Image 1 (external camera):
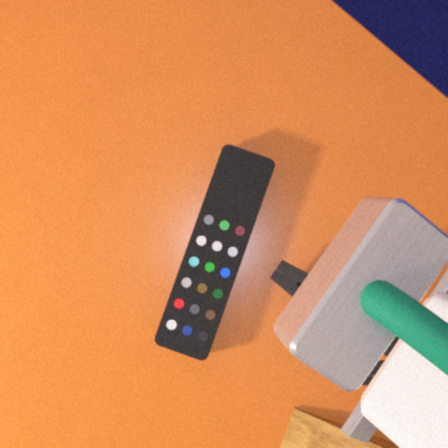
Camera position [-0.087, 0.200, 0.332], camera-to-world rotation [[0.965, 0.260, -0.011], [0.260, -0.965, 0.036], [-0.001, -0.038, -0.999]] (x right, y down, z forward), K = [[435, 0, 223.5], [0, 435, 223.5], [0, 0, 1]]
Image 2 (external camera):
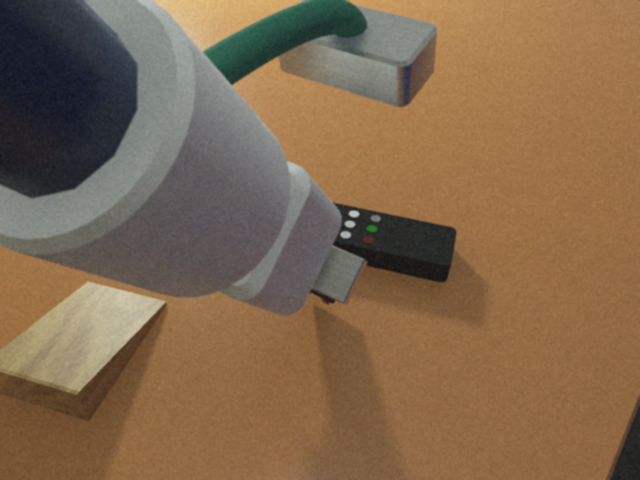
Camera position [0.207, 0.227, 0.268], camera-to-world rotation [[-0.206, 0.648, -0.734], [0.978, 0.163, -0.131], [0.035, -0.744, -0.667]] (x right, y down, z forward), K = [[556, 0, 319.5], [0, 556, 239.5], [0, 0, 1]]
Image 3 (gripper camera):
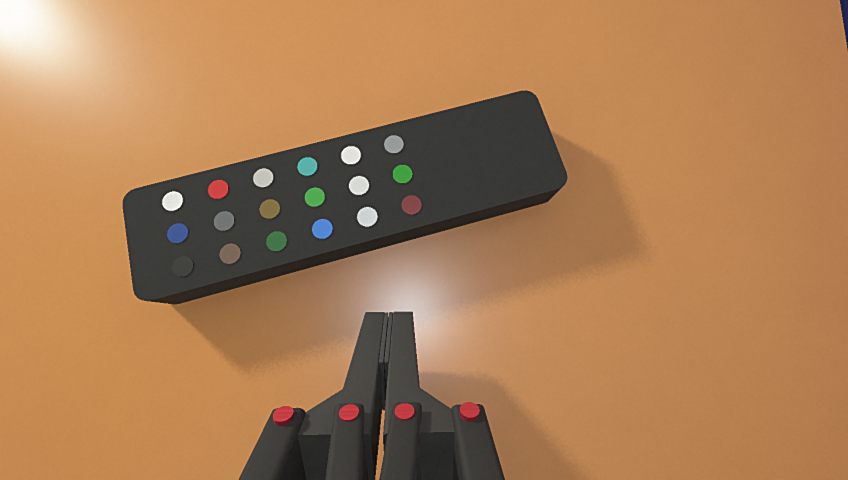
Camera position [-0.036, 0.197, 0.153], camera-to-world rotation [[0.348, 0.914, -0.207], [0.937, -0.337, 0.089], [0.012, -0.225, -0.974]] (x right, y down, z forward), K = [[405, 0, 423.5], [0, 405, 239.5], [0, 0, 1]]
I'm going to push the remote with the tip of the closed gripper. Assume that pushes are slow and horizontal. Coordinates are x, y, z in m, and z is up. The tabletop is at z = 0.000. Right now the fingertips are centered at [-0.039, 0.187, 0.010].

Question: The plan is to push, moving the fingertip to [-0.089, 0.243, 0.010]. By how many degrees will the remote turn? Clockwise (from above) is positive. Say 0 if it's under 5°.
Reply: -19
